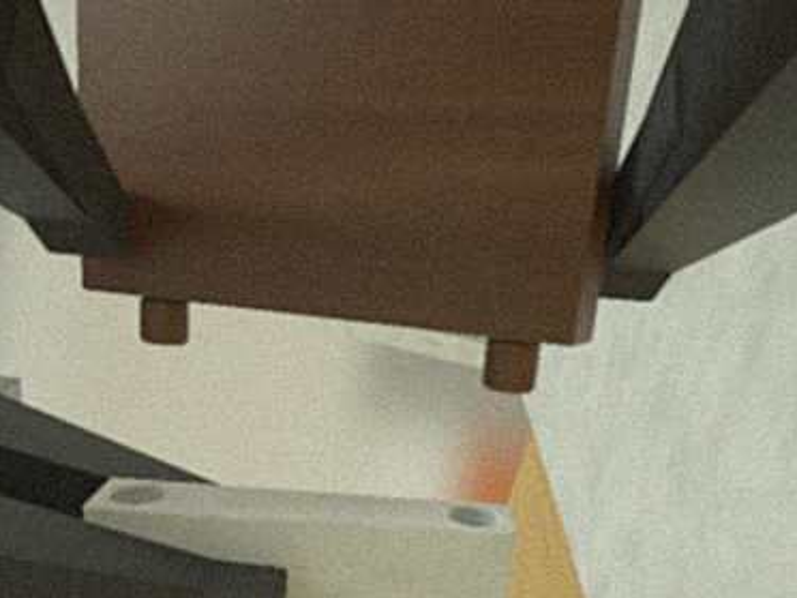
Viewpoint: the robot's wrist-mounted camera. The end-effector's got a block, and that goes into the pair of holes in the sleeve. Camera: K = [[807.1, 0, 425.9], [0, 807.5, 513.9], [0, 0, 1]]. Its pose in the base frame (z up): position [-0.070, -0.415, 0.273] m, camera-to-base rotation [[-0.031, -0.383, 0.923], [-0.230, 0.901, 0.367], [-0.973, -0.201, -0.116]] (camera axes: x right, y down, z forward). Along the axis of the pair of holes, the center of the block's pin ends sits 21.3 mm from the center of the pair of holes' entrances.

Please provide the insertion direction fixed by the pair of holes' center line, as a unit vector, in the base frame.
[0.00, 0.99, -0.15]
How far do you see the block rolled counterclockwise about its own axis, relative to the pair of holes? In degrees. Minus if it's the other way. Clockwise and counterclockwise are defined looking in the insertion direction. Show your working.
Across its leading end, its midline runs from [145, 341] to [533, 394]
Matched to the pair of holes, that would run from [104, 345] to [535, 385]
So it's rolled about 22° clockwise
Answer: -22
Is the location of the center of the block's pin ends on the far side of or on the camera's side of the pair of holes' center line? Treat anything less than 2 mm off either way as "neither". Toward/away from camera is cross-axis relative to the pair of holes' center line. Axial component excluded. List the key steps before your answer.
Leading end at [323, 365], pair of holes at [307, 504]
Gap along the axis ≈ 21.3 mm
Pushed straight in, it lands at [318, 522]
Its miss has a component of 17.6 px towards the camera
Scale that way ≈ 2.8 px/mm
Offset = 17.6 / 2.8 = 6.3 mm
Answer: camera's side
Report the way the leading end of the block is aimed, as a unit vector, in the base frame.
[-0.12, 0.98, -0.13]
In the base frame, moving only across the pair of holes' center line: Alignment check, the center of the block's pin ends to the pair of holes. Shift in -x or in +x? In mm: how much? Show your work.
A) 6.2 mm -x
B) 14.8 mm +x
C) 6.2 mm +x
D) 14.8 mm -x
Move right ≈ -1.5 mm, along [0.09, -0.15, -0.99]
Move away from the camera ≈ 6.3 mm, along [1.00, 0.01, 0.09]
x: -1.5 × 0.09 + 6.3 × 1.0 = 6.2 mm
Answer: C
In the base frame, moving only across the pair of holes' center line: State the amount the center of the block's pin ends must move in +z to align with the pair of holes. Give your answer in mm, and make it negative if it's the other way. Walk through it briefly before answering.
Move right ≈ -1.5 mm, along [0.09, -0.15, -0.99]
Move away from the camera ≈ 6.3 mm, along [1.00, 0.01, 0.09]
z: -1.5 × -0.99 + 6.3 × 0.09 = 2.1 mm
Answer: +2.1
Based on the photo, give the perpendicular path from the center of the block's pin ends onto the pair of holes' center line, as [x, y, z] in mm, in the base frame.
[6.1, 0.3, 2.1]
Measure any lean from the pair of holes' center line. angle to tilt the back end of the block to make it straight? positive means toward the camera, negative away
+7°
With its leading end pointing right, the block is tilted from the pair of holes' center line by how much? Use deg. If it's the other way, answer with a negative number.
-2
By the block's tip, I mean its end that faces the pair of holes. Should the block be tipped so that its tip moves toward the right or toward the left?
Its tip should move toward the right.
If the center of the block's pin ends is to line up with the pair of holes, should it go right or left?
left
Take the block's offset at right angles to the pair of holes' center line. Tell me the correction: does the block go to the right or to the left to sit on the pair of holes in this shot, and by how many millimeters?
To the left, 1.5 millimeters
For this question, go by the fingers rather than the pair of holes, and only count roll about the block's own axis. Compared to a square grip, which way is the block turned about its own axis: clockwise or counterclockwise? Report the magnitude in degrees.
clockwise, 22°
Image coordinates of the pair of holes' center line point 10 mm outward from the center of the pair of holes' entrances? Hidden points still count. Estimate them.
[309, 437]
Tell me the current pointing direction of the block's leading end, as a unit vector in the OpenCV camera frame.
[-0.10, 0.96, 0.27]
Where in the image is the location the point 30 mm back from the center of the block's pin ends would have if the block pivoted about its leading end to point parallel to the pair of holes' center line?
[332, 97]
